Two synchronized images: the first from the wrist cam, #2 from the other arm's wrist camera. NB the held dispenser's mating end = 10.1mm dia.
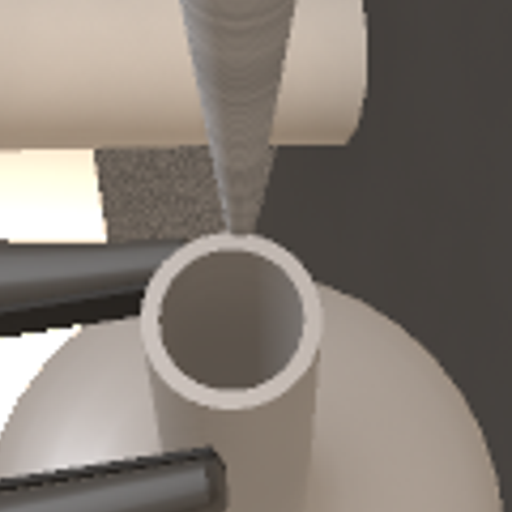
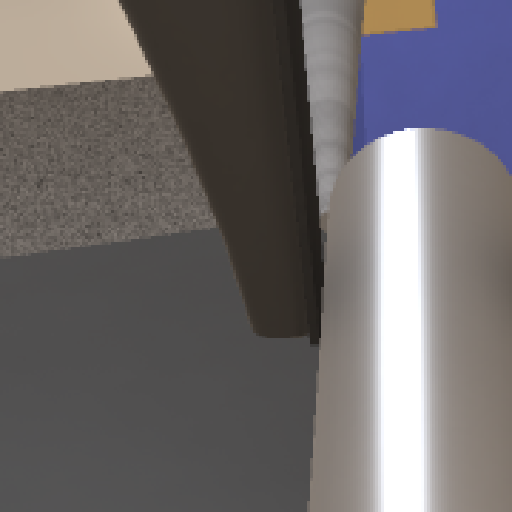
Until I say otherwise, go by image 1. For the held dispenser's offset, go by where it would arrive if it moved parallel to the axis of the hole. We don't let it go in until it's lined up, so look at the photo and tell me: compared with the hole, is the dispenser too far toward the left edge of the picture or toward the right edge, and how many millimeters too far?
Toward the right edge, 0.9 mm

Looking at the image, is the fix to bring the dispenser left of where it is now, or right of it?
The fix is to bring it left.

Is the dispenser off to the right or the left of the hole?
It's off to the right.

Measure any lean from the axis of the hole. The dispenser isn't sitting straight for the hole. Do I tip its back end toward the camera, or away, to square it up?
Toward

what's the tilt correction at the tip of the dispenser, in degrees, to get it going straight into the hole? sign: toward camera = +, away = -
-3°

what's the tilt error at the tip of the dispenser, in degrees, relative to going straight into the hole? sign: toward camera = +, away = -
+3°

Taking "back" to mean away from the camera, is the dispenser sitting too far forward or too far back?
too far back
